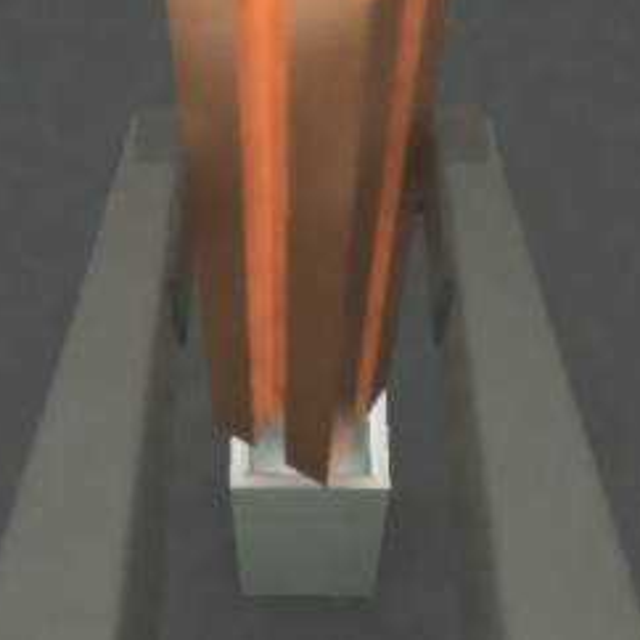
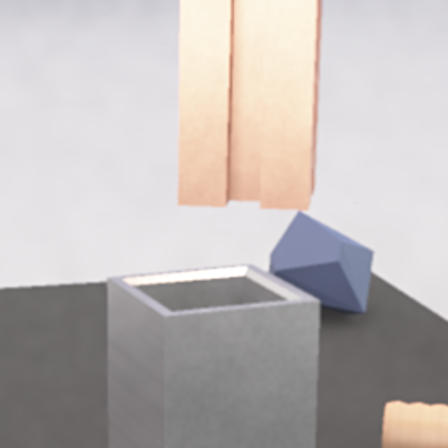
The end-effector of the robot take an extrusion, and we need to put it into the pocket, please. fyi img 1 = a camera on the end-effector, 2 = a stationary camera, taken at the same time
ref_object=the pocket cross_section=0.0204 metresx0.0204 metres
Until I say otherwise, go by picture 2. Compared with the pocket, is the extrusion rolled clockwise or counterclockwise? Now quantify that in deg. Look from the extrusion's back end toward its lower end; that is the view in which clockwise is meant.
clockwise, 29°
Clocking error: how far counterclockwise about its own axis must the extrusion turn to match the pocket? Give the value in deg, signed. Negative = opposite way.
29
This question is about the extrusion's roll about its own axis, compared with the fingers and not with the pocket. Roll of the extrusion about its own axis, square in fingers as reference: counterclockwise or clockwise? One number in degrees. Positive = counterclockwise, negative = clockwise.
-29
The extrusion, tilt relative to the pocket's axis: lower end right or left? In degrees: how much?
left, 1°
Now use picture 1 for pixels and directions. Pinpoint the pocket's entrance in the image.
(309, 414)
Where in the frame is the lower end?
(301, 403)
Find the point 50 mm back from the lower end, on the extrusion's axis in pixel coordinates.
(308, 212)
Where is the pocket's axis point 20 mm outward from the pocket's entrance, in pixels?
(311, 354)
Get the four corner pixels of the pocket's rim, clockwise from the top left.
(251, 360), (367, 361), (371, 471), (247, 470)
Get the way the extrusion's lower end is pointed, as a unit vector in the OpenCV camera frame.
[-0.01, 0.62, 0.79]
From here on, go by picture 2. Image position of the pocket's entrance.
(210, 288)
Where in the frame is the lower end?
(248, 196)
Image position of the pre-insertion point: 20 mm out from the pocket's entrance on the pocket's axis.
(212, 164)
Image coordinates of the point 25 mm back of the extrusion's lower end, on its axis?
(253, 35)
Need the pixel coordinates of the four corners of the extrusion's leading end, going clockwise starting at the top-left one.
(193, 183), (315, 187), (308, 210), (177, 205)
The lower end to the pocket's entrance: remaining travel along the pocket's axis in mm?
14.8 mm
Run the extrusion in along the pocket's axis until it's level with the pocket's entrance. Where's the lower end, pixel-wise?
(246, 287)
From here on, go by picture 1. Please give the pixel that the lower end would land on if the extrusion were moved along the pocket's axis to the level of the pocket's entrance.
(301, 445)
